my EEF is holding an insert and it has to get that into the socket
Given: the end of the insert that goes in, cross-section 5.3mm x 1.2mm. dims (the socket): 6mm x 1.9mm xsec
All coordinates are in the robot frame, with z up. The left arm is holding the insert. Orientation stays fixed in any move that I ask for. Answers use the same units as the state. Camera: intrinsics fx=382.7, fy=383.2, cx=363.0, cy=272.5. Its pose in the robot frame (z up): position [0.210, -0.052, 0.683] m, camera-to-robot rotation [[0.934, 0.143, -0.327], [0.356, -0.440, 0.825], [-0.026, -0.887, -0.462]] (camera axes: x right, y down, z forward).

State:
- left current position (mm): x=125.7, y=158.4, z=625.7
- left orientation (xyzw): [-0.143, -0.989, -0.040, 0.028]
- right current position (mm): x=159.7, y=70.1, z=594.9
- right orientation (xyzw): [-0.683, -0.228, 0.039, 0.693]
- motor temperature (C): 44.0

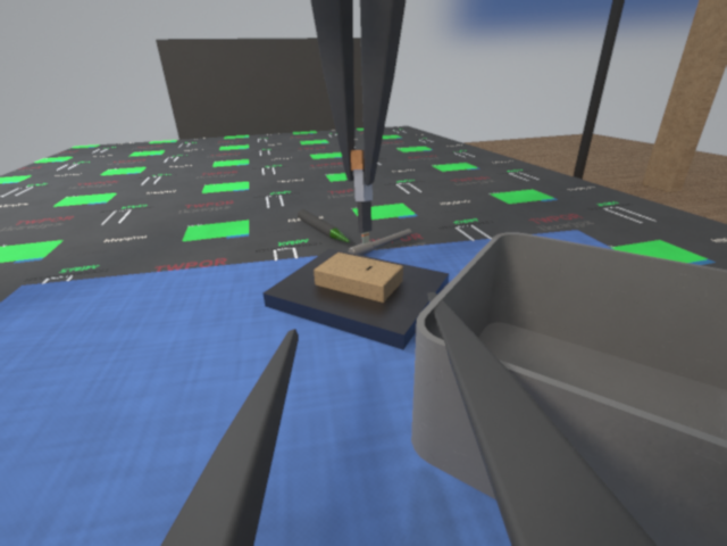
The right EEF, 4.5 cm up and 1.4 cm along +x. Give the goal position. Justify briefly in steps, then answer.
Now at x=159.7, y=70.1, z=594.9
Move by x=14.0, y=0.0, z=45.0
x: 159.7 + 14.0 = 173.7
y: 70.1 + 0.0 = 70.1
z: 594.9 + 45.0 = 639.9
Answer: x=173.7, y=70.1, z=639.9
